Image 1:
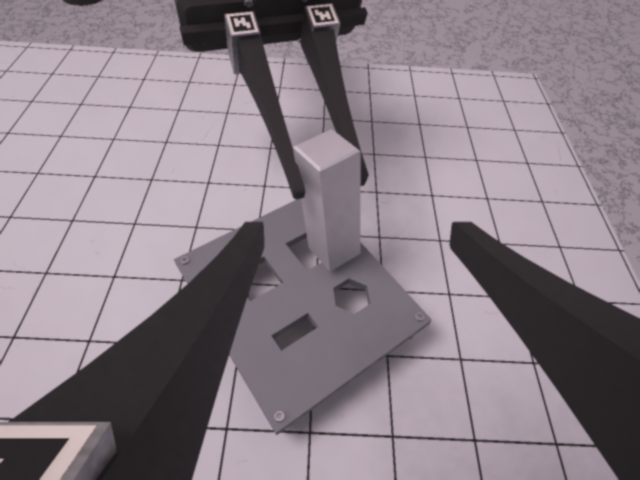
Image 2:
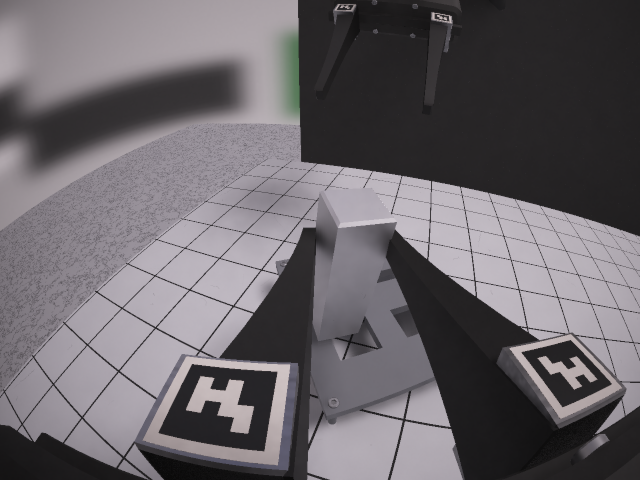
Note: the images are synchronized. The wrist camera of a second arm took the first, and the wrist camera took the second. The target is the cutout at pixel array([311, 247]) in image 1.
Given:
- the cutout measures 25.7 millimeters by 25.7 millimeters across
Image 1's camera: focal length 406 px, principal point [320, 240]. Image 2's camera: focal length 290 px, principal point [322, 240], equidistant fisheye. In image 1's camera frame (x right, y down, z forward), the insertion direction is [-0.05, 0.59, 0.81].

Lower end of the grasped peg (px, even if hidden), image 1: [334, 251]
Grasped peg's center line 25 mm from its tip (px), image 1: [332, 226]
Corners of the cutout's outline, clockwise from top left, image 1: [285, 243], [316, 226], [338, 252], [306, 270]
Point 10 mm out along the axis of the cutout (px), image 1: [312, 239]
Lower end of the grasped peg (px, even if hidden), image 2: [332, 321]
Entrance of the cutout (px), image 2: [353, 337]
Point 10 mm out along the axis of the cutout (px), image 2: [355, 326]
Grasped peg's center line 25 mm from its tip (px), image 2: [337, 295]
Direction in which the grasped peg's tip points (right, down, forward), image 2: [-0.10, 0.75, 0.66]
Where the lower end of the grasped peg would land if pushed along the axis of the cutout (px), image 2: [332, 324]
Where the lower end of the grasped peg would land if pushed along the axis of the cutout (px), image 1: [334, 254]
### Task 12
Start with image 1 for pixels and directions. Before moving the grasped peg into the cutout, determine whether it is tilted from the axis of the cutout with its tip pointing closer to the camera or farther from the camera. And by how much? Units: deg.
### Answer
4° closer
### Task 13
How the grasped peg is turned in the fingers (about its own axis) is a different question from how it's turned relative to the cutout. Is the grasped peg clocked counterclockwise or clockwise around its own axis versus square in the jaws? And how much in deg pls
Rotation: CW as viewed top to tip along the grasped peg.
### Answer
16° counterclockwise
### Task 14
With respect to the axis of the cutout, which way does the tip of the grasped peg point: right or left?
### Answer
Right
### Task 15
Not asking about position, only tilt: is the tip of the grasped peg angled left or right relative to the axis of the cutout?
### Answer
Right
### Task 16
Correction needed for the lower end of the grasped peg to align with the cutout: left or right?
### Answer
Left
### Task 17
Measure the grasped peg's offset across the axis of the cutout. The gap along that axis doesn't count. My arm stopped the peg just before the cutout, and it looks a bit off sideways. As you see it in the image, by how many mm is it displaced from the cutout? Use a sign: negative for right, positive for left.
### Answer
-15 mm
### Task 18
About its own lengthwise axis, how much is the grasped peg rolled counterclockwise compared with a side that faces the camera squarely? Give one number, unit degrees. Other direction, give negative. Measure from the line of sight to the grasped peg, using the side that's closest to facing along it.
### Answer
32
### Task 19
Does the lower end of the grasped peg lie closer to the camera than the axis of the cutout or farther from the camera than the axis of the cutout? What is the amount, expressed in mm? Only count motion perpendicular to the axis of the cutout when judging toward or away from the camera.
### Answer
4 mm closer
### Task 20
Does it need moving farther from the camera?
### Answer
Yes.
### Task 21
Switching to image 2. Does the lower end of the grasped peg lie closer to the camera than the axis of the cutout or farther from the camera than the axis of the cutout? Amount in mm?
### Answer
8 mm farther
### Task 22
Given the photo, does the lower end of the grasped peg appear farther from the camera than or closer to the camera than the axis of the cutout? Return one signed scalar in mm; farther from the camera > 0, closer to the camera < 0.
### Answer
8
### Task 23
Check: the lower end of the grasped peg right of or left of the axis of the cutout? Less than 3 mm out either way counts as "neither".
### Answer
Left
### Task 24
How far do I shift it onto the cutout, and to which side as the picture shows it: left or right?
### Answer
13 mm to the right
